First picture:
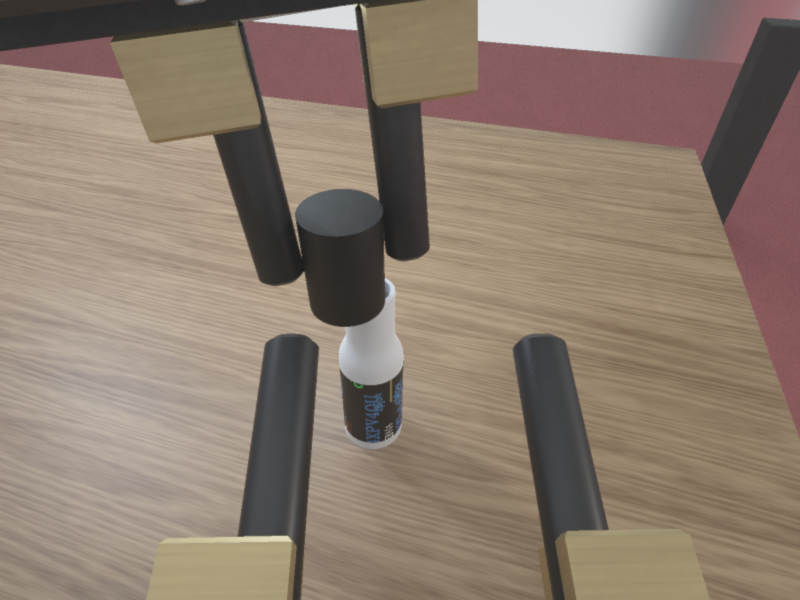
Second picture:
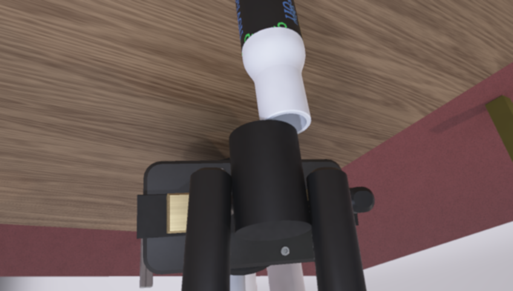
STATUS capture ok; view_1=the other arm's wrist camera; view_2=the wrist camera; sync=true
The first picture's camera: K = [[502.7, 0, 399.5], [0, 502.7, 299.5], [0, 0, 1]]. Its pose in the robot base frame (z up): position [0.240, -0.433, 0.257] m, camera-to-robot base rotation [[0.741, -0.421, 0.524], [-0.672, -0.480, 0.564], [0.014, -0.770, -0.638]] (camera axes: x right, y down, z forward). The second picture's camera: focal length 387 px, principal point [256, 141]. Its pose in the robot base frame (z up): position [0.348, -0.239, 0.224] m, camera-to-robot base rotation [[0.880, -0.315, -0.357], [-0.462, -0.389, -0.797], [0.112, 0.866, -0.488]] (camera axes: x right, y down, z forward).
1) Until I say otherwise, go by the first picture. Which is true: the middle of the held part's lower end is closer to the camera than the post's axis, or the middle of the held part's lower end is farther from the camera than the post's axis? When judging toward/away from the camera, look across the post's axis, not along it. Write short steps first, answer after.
The first picture: leading end at [347, 301], post at [369, 289]
The second picture: leading end at [263, 136], post at [286, 125]
Let g be the gap along the axis, d the offset away from the first picture's camera, and s the offset to the right in the first picture
s ≈ -6.5 mm
In the first picture it looks -3.1 mm out along the axis: 0.78 g + 0.62 d + 0.02 s = -3.1
In the second picture it looks 2.3 mm out along the axis: 0.86 g - 0.49 d + 0.16 s = 2.3
Solving: g = 0.7 mm, d = -5.6 mm
=> Closer
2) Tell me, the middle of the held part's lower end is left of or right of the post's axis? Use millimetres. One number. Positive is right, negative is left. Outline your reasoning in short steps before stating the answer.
Leading end at [347, 301], post at [369, 289]
Gap along the axis ≈ 0.7 mm
Pushed straight on, it lands at [347, 302]
Its miss has a component of 21.7 px left
Scale that way ≈ 3.34 px/mm
Offset = 21.7 / 3.34 = 6.5 mm
=> -6.5
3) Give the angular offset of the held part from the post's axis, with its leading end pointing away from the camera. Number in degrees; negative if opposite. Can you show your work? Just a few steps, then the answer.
Leading end at [347, 301]
30 mm back along its center line: [339, 214]
If it were straight, that would be at [341, 211]
The difference has a component of 2.6 px closer to the camera
At about 1.97 px/mm, that's 2.6 / 1.97 = 1.3 mm
Its tail end leans asin(1.3 / 30) = 2° that way, so its leading end points farther from the camera
=> +2
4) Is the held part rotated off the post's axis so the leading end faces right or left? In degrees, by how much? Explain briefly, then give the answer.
Leading end at [347, 301]
30 mm back along its center line: [339, 214]
If it were straight, that would be at [341, 211]
The difference has a component of 2.3 px left
At about 3.93 px/mm, that's 2.3 / 3.93 = 0.6 mm
Its tail end leans asin(0.6 / 30) = 1° that way, so its leading end points right
=> Right, 1°
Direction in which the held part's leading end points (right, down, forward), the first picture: [0.00, 0.74, 0.67]
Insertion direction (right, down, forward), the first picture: [-0.01, 0.77, 0.64]
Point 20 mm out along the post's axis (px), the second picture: [296, 183]
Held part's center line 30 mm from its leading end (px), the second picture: [272, 228]
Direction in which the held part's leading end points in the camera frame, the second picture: [-0.09, -0.89, 0.45]
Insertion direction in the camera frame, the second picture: [-0.11, -0.87, 0.49]
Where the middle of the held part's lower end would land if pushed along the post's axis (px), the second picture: [262, 134]
